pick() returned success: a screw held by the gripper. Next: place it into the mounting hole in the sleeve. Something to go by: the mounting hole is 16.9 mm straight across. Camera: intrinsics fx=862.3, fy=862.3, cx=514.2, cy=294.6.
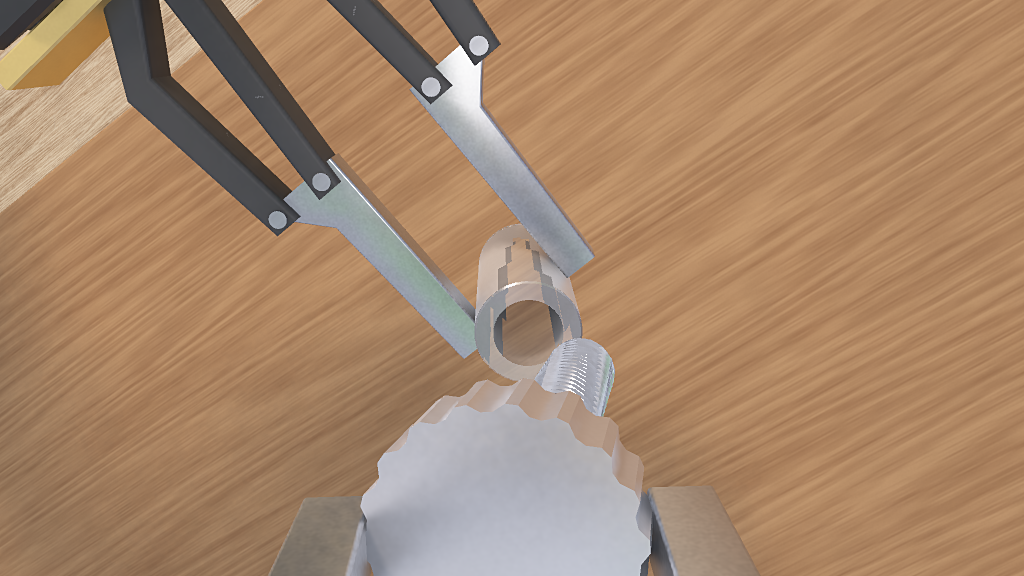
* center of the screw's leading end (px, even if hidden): (581,370)
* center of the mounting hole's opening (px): (528,333)
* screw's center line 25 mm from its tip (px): (567,400)
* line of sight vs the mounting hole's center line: 21 degrees
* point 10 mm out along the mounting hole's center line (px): (530,348)
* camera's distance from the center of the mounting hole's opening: 20.7 cm
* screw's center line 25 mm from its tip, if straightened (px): (592,418)
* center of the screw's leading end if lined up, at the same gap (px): (529,347)
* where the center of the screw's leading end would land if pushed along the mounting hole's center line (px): (577,354)
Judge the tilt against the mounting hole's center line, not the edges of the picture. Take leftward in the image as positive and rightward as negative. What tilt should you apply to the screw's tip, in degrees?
10°
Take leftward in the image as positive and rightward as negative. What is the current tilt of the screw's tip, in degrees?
-10°
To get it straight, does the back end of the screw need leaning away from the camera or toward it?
Away from the camera
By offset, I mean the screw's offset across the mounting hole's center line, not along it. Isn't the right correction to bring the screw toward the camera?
Yes
